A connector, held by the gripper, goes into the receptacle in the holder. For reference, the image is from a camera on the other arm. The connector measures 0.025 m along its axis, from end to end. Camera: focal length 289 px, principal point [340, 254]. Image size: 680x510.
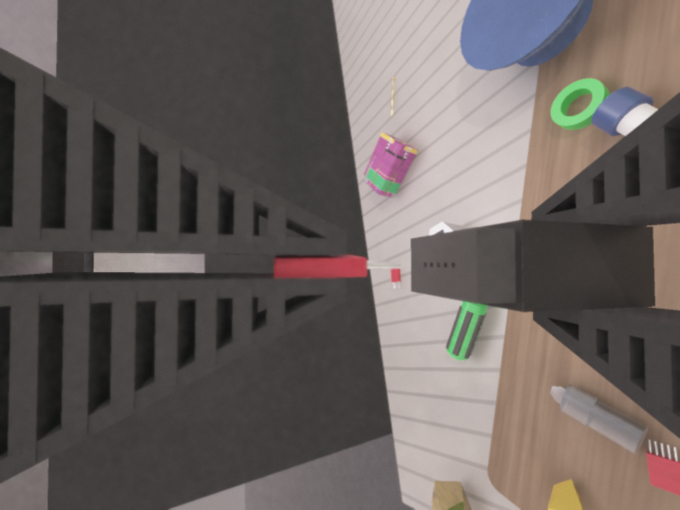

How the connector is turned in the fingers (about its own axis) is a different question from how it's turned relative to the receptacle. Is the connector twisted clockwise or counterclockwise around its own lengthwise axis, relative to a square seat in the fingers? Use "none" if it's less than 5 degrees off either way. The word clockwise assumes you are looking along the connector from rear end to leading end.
none
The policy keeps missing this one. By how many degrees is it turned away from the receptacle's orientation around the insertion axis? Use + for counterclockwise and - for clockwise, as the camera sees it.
-4.4°
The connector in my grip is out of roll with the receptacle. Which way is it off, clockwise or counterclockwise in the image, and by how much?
Clockwise, by 4.4°.
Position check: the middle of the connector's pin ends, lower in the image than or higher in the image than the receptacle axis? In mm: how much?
0 mm
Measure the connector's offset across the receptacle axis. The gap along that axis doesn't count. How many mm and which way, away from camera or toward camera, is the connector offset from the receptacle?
4 mm away from the camera.
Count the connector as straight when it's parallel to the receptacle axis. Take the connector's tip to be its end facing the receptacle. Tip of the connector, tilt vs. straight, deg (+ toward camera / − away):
2.5°
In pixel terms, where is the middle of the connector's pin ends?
[390, 264]
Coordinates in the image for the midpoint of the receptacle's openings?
[437, 265]
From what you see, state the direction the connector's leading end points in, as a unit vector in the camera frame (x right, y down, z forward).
[0.98, -0.01, 0.21]
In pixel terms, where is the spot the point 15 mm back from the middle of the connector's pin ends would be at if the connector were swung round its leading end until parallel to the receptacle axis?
[322, 263]
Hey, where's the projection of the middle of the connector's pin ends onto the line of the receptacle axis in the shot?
[397, 264]
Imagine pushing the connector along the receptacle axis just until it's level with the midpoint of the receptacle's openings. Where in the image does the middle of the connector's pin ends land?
[428, 264]
